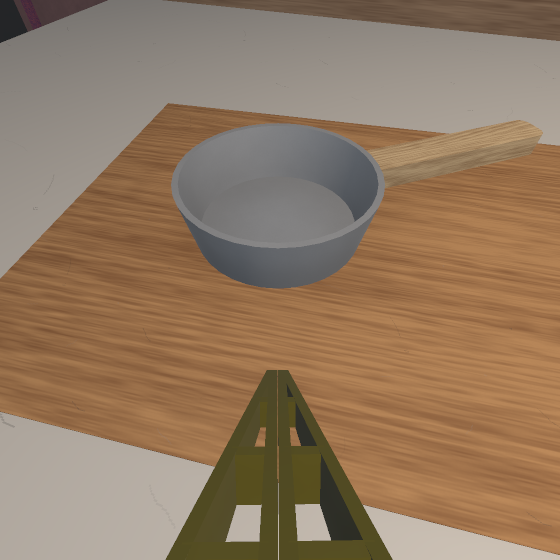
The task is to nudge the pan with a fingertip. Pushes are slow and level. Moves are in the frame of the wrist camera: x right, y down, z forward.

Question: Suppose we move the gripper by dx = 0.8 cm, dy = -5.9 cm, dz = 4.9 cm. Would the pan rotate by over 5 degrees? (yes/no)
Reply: no
